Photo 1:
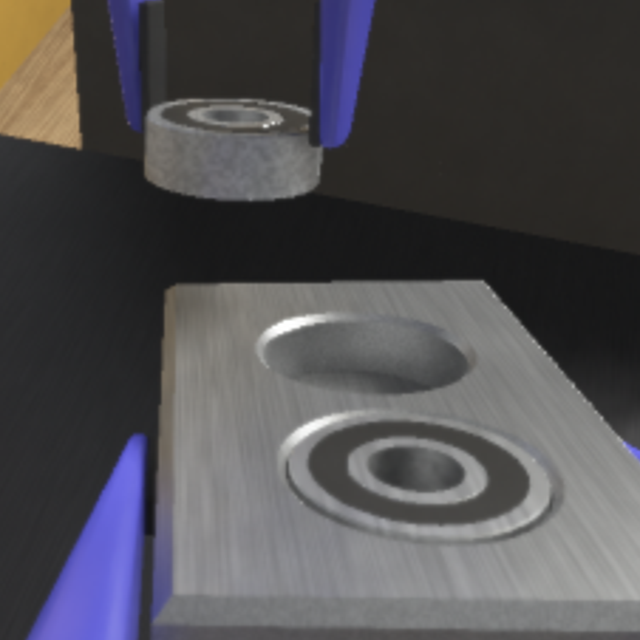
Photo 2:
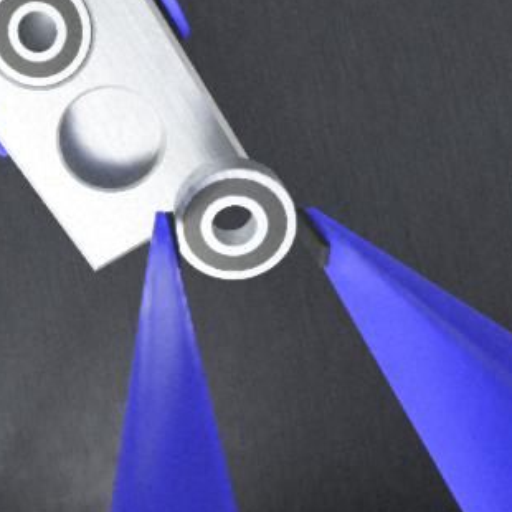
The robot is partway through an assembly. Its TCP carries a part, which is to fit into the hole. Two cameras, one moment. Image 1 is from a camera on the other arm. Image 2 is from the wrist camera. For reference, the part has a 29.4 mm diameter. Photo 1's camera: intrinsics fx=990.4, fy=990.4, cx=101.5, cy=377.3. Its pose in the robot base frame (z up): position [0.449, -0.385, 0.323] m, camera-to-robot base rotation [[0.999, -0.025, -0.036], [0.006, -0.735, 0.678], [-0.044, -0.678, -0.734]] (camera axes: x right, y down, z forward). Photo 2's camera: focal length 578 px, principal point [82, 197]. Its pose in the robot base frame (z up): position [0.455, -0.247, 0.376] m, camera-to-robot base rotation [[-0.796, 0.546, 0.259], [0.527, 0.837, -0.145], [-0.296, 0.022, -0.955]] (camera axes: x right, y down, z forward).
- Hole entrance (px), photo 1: [363, 349]
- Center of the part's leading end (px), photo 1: [230, 175]
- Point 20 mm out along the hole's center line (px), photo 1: [373, 220]
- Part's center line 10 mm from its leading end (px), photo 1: [235, 115]
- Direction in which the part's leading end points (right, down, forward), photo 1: [-0.02, 0.89, 0.45]
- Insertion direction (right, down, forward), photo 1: [0.04, 0.91, 0.41]
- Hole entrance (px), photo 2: [110, 140]
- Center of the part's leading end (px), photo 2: [230, 211]
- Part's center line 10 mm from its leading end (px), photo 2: [234, 226]
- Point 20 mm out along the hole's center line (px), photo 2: [109, 161]
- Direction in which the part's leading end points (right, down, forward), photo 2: [0.14, -0.35, 0.93]
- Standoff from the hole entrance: 20 mm
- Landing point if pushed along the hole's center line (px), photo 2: [217, 185]
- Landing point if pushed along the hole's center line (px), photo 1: [229, 289]
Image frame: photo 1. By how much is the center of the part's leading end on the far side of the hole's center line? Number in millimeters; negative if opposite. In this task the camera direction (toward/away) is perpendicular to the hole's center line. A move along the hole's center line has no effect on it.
+26
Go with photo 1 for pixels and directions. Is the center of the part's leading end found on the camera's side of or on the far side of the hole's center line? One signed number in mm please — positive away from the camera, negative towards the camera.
+26
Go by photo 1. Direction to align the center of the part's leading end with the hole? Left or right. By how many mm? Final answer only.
Right, 22 mm
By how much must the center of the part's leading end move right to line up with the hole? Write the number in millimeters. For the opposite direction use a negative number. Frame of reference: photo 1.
+22
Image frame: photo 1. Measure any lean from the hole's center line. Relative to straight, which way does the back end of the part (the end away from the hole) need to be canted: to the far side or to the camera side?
Far side
